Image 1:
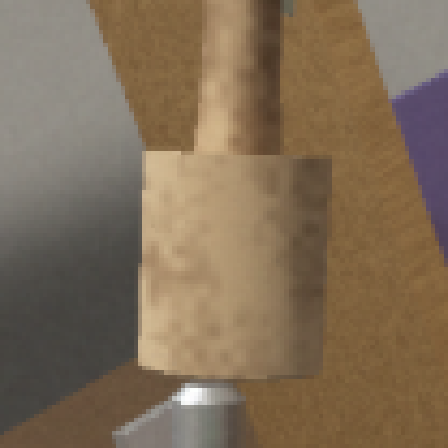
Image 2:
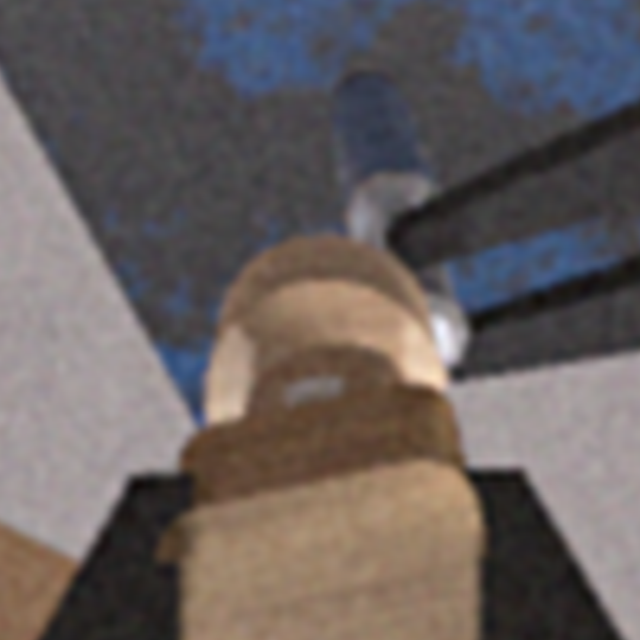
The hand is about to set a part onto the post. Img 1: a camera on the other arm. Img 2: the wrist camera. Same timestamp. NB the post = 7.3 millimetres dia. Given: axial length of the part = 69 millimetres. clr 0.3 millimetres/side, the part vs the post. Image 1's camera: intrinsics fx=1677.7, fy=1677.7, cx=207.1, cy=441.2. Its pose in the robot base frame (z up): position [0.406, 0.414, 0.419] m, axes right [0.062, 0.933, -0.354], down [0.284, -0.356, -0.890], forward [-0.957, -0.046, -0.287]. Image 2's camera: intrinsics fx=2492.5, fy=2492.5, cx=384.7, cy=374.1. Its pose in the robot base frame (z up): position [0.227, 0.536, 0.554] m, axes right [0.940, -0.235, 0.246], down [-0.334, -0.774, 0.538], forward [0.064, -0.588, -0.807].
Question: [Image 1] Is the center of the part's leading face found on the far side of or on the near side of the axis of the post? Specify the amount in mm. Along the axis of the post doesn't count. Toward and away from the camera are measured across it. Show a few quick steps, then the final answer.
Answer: Image 1: leading end at [230, 368], post at [208, 384]
Image 2: leading end at [325, 340], post at [425, 338]
Let g be the gap along the axis, d the offset away from image 1's camera, and s the offset to the right in image 1
s ≈ 2.1 mm
In image 1 it looks 1.7 mm out along the axis: 0.99 g + 0.15 d = 1.7
In image 2 it looks -8.6 mm across the axis (right is positive): -1.0 d = -8.6
Solving: g = 0.4 mm, d = 8.6 mm
=> 8.6 mm to the far side

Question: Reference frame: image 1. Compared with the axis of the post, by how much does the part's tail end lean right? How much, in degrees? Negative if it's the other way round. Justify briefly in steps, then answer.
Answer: Leading end at [230, 368]
30 mm back along its center line: [241, 72]
If it were straight, that would be at [232, 71]
The difference has a component of 8.6 px right
At about 9.96 px/mm, that's 8.6 / 9.96 = 0.9 mm
Its tail end leans asin(0.9 / 30) = 2° that way, so its leading end points left
=> 2
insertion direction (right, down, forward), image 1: [-0.01, 0.98, 0.18]
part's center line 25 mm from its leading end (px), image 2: [326, 408]
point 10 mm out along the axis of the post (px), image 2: [432, 366]
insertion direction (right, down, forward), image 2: [-0.04, -0.25, 0.97]
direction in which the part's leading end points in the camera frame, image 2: [-0.03, -0.23, 0.97]
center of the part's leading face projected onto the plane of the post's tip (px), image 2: [325, 339]
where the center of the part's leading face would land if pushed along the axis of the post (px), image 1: [229, 372]

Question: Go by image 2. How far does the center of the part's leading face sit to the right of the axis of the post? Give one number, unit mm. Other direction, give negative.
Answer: -8.8
